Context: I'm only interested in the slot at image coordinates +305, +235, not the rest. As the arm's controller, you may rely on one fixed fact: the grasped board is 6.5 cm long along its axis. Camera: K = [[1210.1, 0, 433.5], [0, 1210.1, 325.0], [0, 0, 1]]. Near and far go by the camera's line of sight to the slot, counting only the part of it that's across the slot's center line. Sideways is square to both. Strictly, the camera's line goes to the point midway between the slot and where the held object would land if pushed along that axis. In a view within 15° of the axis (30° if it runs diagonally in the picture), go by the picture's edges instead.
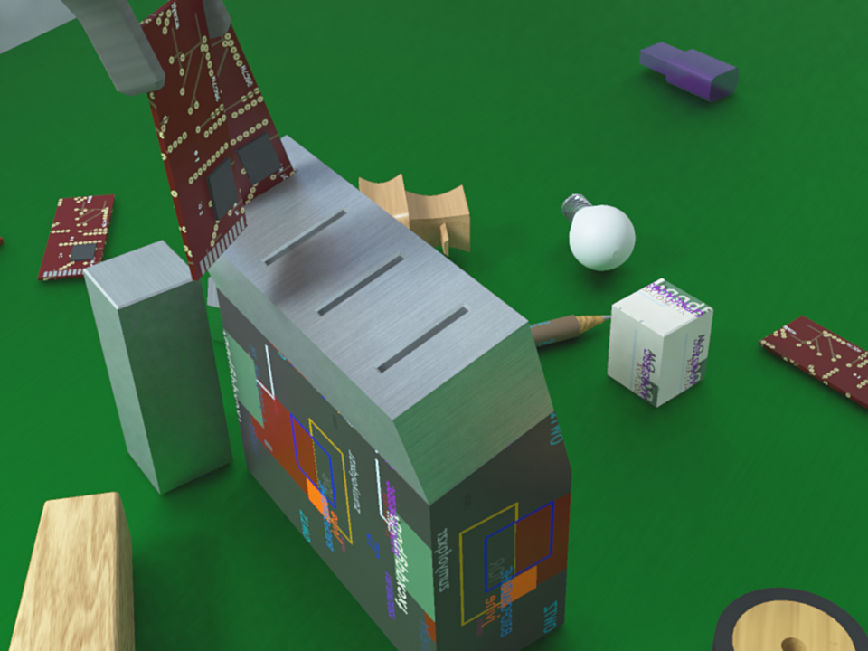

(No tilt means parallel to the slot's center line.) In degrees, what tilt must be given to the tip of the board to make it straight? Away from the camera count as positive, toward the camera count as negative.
+3.8°
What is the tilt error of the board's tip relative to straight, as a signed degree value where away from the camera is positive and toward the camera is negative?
-3.8°
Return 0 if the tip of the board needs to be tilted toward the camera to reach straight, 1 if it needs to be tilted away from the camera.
1
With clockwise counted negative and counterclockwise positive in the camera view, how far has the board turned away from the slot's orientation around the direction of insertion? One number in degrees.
+33.7°
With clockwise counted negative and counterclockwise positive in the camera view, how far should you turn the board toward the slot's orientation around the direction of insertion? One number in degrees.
-33.7°
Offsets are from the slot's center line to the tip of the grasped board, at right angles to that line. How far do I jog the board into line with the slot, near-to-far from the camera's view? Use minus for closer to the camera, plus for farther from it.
+10 mm
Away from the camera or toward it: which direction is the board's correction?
Away from the camera.
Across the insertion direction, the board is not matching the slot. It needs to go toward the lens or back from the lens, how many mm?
Back from the lens, 10 mm.
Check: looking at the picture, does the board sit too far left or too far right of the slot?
Too far left
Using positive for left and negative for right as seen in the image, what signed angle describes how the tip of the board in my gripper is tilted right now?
12.2°
